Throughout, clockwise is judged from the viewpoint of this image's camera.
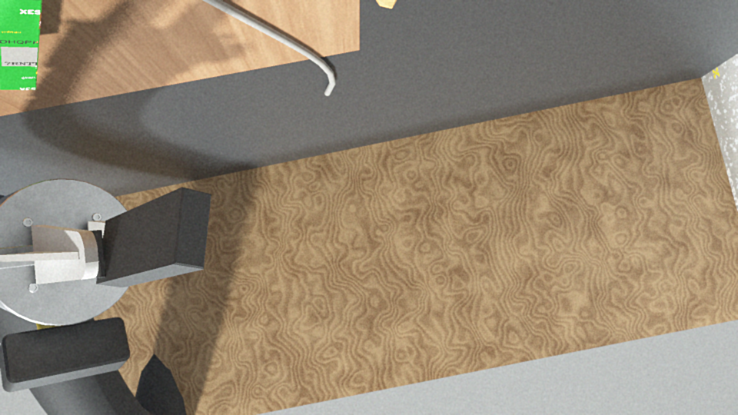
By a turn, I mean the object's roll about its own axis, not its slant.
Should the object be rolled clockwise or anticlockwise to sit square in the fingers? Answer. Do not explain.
anticlockwise
